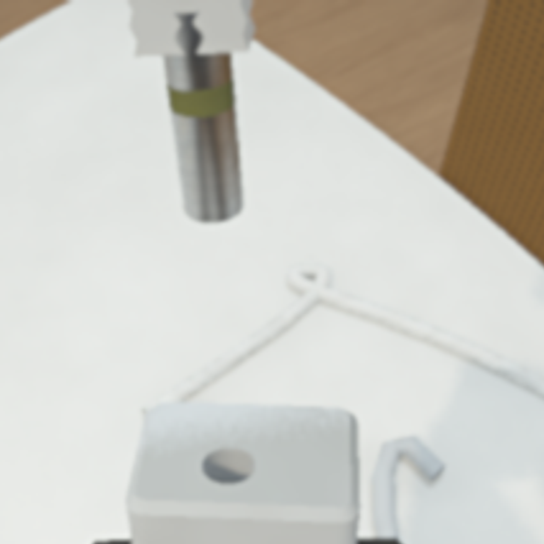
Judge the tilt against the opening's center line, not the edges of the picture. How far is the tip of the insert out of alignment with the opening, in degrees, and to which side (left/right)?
3 degrees, right
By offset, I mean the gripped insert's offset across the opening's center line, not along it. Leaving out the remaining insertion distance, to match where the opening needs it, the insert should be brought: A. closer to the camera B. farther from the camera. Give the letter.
B
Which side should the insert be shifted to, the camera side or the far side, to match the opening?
The far side, 1.6 mm.
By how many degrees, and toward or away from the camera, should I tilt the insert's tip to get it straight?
6 degrees, toward the camera.
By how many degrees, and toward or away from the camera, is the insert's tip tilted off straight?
6 degrees, away from the camera.
